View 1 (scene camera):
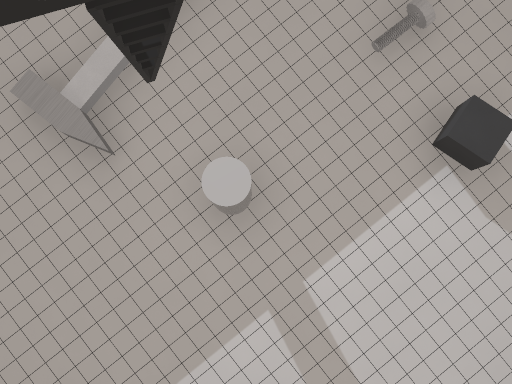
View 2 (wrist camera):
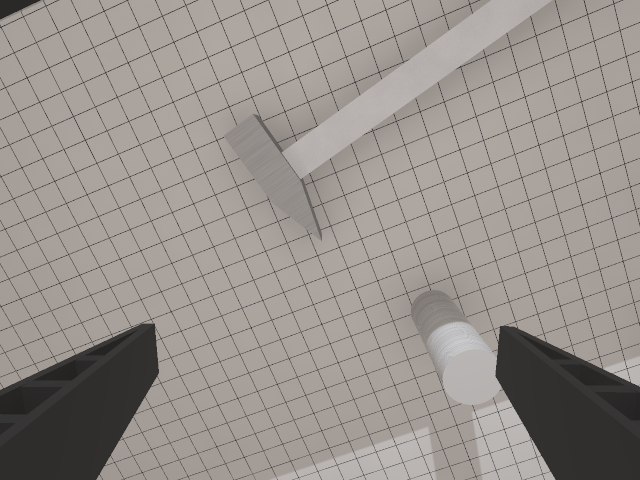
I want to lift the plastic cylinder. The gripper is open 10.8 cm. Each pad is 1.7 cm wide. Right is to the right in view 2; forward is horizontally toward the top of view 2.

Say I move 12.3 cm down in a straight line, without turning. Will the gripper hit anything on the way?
No
